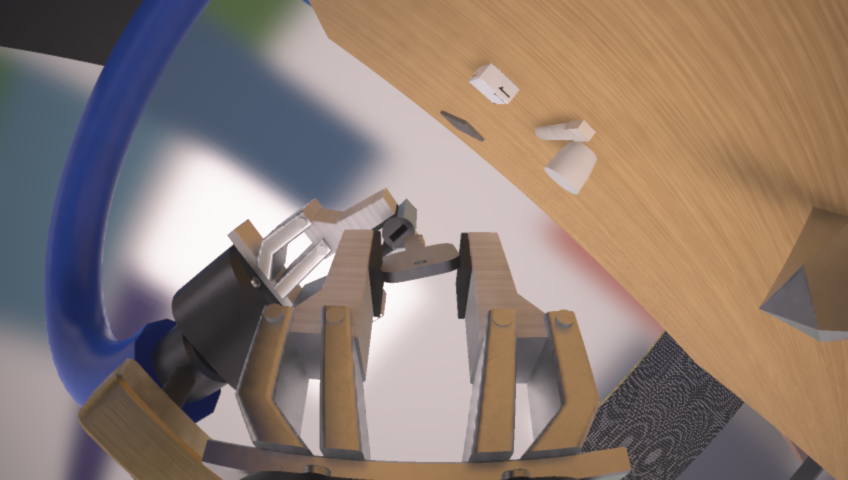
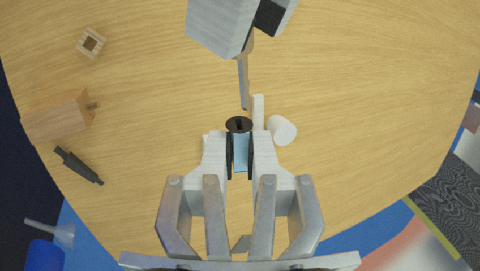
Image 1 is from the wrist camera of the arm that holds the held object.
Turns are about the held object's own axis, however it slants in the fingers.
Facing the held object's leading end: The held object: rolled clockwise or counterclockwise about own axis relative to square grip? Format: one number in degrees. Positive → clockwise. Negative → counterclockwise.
12
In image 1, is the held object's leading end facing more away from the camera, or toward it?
Away
